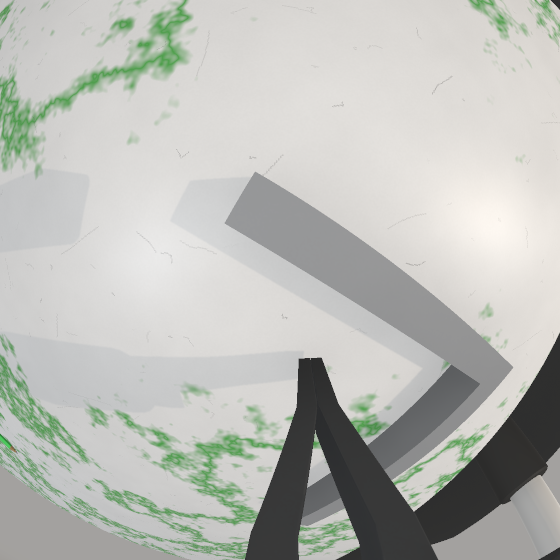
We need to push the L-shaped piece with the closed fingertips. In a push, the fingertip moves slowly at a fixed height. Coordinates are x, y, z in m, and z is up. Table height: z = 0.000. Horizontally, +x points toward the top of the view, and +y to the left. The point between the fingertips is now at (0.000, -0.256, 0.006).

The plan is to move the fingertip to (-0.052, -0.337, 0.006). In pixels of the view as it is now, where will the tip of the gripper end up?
(441, 428)

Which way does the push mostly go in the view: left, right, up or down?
right

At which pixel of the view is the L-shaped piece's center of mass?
(390, 414)

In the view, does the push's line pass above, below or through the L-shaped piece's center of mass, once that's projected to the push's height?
Through it

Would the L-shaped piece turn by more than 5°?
No.

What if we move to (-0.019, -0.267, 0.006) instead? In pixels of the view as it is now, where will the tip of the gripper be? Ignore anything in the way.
(332, 403)

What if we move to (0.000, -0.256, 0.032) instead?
(316, 421)

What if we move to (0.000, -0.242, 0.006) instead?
(276, 372)

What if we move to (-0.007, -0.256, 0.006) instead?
(308, 385)
